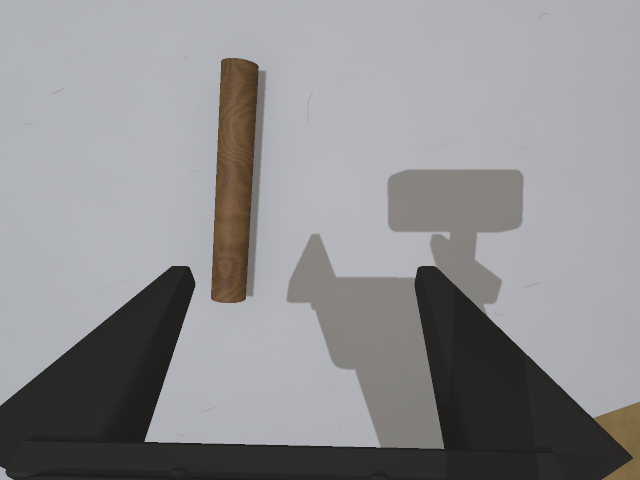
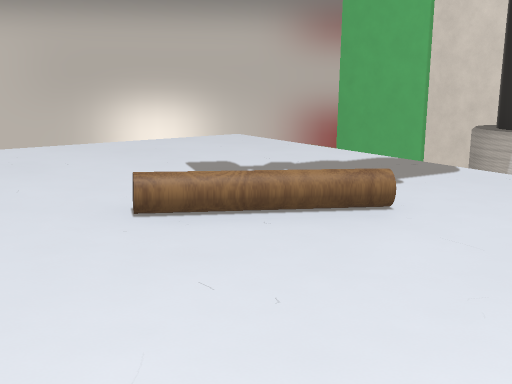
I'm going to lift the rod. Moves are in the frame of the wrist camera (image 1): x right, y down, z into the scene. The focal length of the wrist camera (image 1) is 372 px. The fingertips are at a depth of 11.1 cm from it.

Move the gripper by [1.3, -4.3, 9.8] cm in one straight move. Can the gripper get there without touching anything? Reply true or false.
true

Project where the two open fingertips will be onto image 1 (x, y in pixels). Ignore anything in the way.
[274, 182] and [393, 181]

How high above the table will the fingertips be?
2.9 cm
